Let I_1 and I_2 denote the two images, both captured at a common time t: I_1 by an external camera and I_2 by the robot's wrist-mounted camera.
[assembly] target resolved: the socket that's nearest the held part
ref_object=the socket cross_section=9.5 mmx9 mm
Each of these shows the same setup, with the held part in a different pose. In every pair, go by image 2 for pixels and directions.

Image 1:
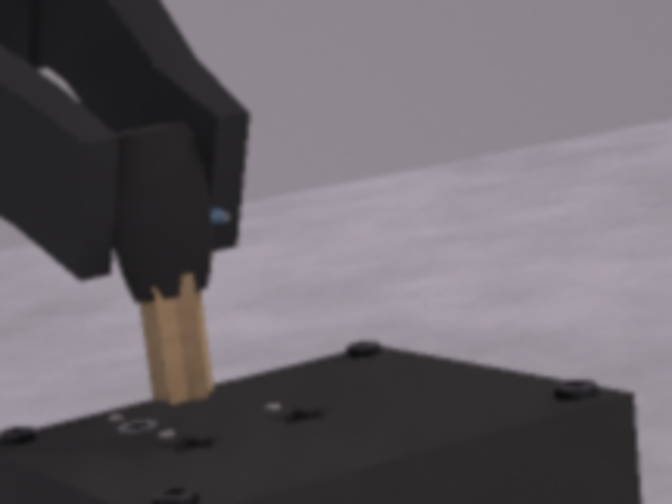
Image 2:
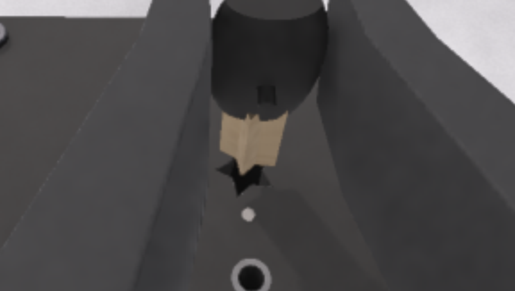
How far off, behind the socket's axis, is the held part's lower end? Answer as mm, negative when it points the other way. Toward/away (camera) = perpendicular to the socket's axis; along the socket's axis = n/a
0.0
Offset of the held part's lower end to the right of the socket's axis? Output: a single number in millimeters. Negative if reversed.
0.0
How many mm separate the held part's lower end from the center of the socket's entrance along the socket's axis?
7.1 mm

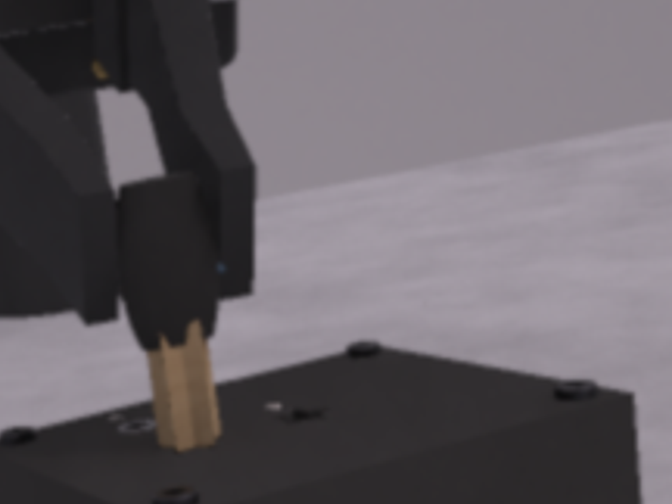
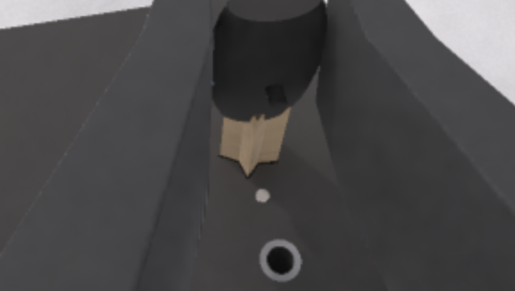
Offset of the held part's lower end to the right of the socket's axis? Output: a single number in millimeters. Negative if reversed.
-0.1
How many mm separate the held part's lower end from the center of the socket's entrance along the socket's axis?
0.2 mm
